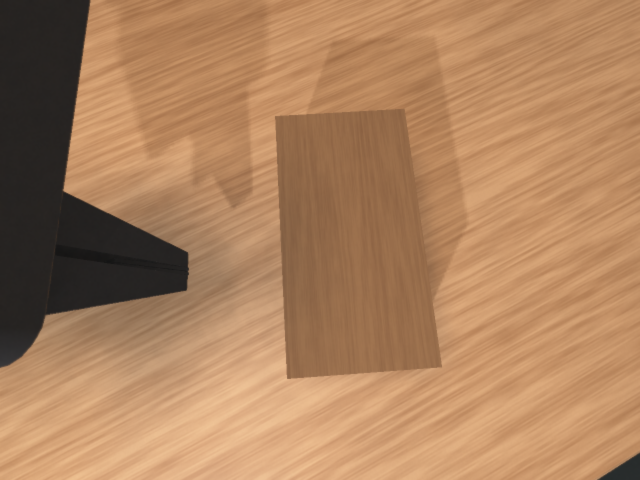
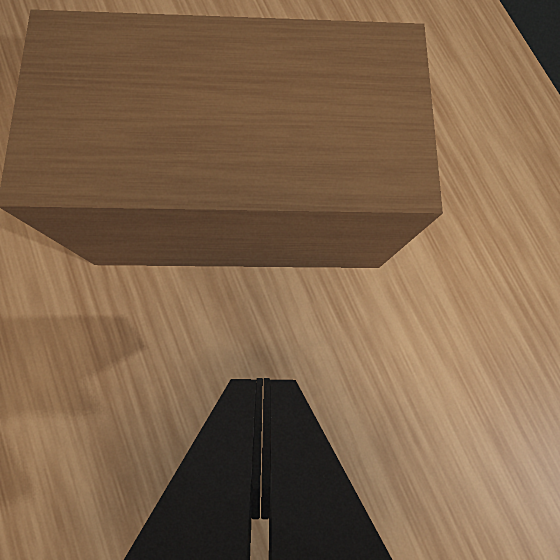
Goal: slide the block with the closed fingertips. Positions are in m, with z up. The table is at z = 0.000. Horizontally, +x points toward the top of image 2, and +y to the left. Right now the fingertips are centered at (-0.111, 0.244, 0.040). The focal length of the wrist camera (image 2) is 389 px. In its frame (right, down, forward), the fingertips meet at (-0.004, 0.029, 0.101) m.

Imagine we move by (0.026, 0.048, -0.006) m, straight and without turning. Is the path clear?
Yes

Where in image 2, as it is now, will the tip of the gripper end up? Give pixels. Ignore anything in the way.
(94, 296)

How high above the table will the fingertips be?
0.034 m

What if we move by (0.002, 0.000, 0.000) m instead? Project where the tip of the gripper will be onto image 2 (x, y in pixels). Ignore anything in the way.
(263, 382)

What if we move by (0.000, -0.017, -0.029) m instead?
(313, 386)
